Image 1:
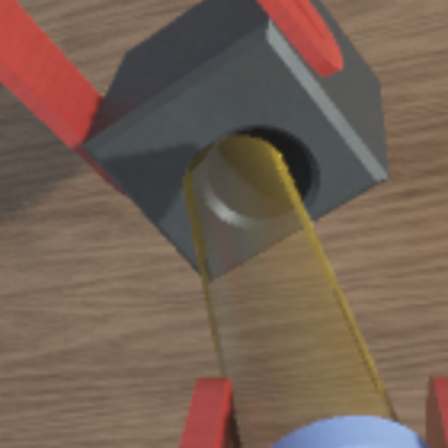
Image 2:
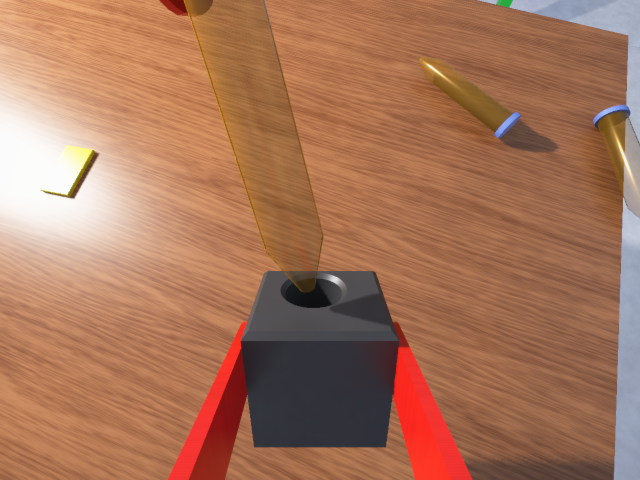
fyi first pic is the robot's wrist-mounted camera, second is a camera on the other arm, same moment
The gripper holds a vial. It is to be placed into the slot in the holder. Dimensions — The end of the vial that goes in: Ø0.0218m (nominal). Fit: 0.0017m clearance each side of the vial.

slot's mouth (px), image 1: (259, 179)
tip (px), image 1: (224, 148)
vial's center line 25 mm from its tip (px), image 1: (239, 195)
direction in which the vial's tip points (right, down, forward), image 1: [-0.21, -0.36, 0.91]
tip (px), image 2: (307, 288)
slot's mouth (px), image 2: (313, 288)
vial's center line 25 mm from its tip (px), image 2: (290, 228)
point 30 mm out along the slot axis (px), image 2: (313, 224)
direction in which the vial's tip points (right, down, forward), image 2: [0.23, 0.91, 0.33]
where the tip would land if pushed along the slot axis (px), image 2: (308, 308)
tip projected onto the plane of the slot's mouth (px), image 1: (228, 129)
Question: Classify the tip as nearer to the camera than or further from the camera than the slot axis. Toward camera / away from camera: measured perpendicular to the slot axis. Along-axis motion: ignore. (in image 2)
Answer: nearer
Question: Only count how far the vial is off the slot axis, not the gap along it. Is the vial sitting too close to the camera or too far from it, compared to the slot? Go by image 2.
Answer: Too close
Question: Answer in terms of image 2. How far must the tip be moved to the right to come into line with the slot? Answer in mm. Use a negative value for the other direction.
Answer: 2.4
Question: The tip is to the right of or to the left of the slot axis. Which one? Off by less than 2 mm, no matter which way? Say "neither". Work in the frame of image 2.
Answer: left
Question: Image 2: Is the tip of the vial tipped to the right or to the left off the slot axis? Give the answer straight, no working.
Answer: right
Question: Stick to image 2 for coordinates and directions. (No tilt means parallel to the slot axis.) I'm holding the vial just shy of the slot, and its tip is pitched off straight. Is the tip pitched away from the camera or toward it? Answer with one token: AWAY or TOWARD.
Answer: TOWARD
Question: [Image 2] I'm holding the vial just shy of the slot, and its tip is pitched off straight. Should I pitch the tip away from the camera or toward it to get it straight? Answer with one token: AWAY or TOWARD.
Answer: AWAY
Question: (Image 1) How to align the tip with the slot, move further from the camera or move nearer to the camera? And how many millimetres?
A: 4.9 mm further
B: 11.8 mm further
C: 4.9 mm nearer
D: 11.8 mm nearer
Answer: B
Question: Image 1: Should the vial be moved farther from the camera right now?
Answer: Yes
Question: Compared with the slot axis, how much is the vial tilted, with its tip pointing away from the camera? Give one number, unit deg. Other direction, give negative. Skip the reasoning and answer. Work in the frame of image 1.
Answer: 7.7
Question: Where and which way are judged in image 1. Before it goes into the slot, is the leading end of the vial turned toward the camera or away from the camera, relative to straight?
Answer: away
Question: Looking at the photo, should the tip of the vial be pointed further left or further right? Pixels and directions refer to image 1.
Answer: It should be pointed further right.
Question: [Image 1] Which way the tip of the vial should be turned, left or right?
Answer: It should be turned to the right.
